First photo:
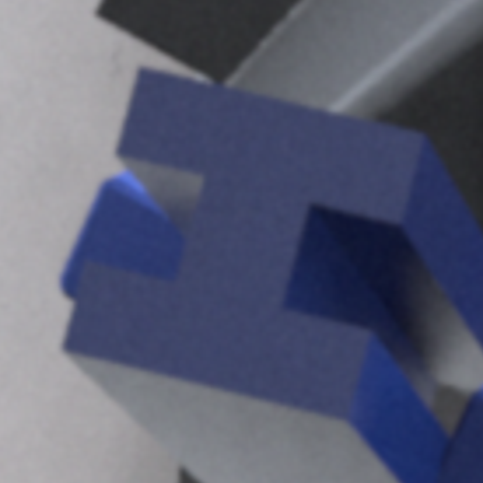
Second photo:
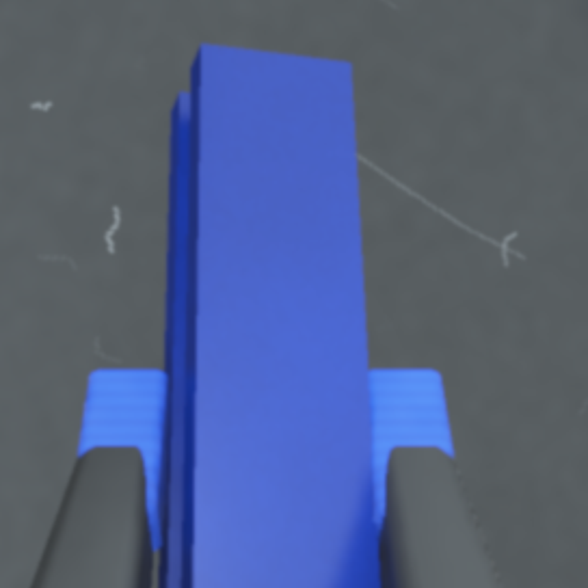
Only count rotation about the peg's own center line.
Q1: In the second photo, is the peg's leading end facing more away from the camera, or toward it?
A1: away

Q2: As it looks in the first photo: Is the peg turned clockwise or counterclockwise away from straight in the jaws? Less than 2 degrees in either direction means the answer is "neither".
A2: counterclockwise

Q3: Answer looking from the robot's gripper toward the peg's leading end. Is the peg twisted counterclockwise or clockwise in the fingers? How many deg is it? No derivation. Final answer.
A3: clockwise, 16 degrees

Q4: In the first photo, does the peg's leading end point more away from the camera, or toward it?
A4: toward

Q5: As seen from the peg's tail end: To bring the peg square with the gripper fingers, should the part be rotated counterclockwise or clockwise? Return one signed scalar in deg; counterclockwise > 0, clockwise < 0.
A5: 16

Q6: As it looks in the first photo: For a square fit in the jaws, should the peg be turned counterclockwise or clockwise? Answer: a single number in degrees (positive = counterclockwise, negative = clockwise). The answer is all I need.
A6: -16
